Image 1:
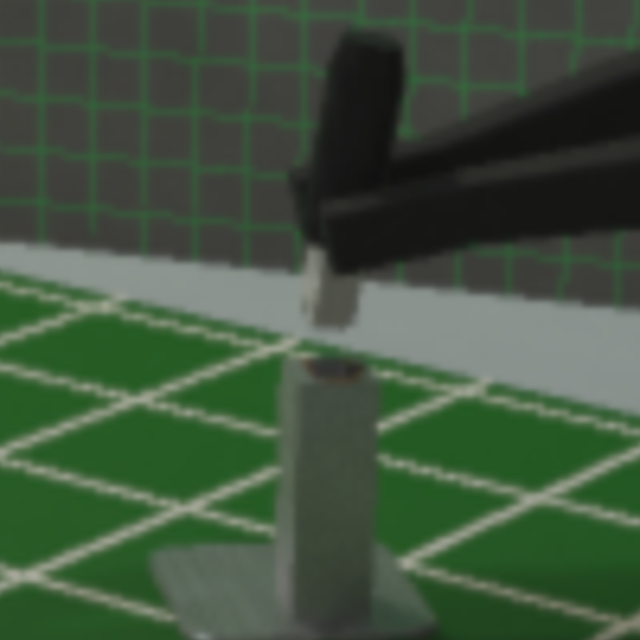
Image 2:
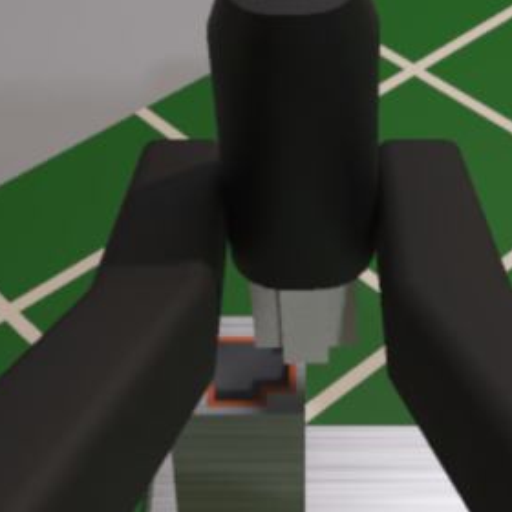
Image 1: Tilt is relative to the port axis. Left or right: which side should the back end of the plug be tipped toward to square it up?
Left
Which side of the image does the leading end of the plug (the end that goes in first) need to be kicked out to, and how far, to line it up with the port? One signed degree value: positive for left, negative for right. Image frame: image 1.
-8°
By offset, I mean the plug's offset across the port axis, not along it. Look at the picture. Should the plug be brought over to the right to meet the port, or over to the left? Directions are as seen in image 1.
right
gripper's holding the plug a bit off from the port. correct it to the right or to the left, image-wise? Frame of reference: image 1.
to the right
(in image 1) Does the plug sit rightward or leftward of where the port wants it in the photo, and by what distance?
Leftward, 1.8 mm
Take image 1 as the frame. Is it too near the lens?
No
